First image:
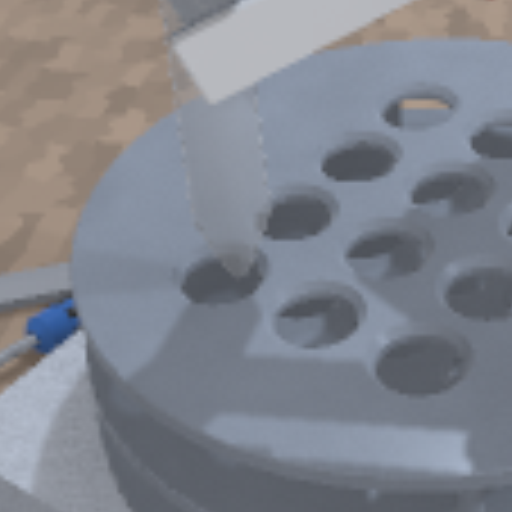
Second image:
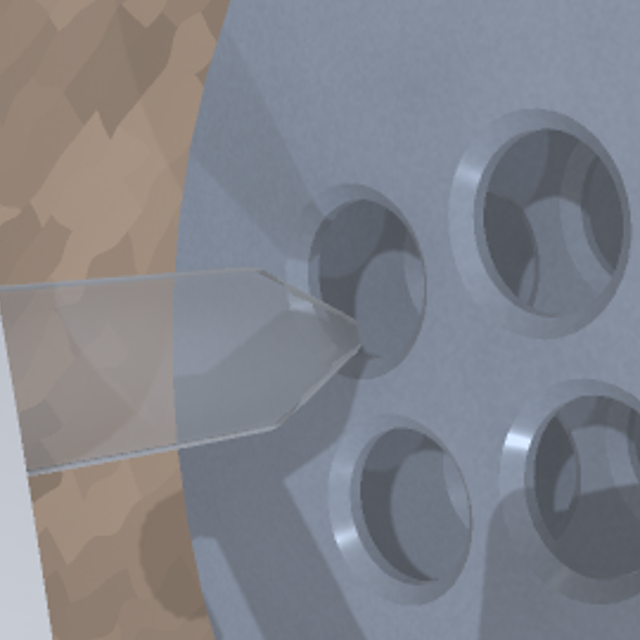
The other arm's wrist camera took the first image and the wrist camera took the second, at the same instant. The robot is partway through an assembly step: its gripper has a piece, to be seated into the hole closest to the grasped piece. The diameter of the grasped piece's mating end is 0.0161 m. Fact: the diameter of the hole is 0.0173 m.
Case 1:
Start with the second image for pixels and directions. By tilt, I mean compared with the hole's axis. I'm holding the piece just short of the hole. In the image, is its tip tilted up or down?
Down
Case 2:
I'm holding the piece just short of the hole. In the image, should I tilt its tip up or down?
Up
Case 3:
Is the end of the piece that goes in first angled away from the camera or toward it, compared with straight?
away
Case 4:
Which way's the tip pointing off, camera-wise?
Away from the camera.
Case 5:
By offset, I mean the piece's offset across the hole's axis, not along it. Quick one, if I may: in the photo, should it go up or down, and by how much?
Up, 5.5 mm
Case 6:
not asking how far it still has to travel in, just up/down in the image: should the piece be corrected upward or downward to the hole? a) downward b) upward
b
